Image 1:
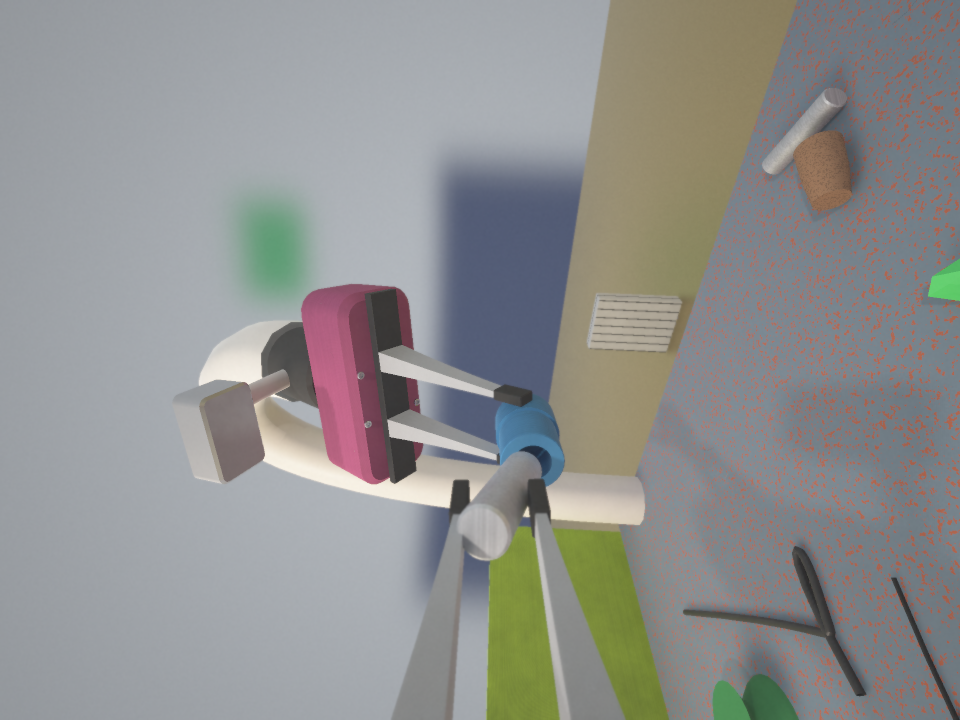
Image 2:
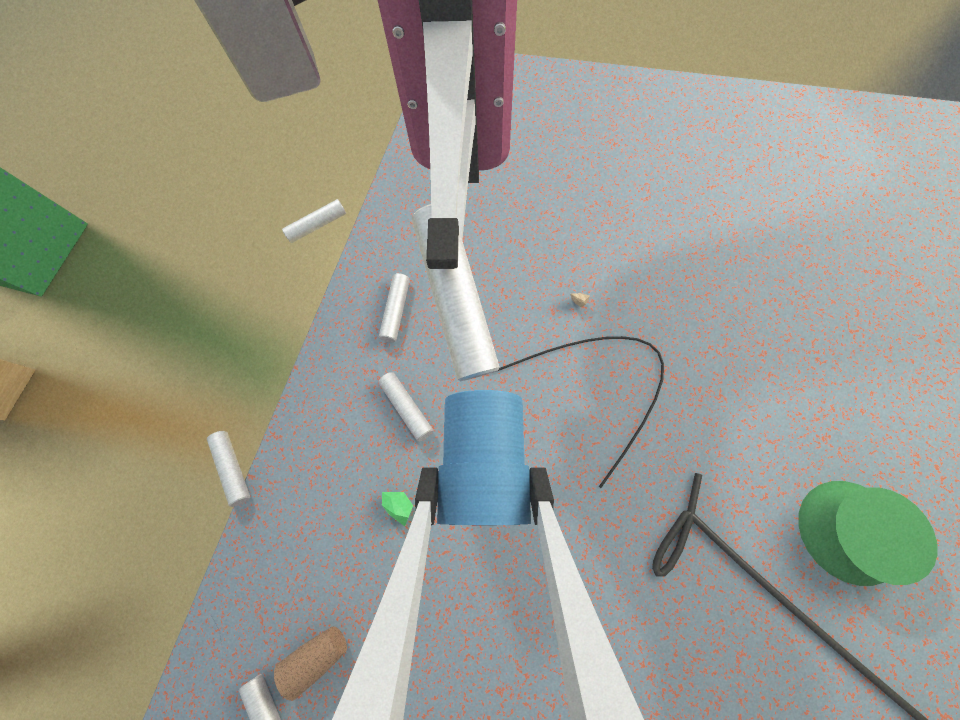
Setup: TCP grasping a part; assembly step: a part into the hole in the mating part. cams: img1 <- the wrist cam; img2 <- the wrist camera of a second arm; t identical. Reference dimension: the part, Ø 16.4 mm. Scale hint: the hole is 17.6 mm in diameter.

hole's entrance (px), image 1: (532, 462)
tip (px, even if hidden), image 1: (523, 469)
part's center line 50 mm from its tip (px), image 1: (495, 513)
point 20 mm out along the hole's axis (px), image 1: (537, 489)
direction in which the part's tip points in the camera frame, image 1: [0.28, -0.03, 0.96]
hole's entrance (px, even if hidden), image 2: (483, 399)
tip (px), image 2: (479, 375)
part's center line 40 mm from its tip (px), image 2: (449, 274)
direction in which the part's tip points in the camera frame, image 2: [0.28, 0.96, -0.08]
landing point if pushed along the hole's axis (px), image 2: (479, 396)
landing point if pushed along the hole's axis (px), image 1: (521, 459)
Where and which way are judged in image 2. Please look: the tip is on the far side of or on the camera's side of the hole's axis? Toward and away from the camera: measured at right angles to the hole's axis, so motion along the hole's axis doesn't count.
camera's side
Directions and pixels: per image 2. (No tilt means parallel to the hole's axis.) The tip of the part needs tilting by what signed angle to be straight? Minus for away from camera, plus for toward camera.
+15°
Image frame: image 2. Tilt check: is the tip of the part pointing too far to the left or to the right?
right
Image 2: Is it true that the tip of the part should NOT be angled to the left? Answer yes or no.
no
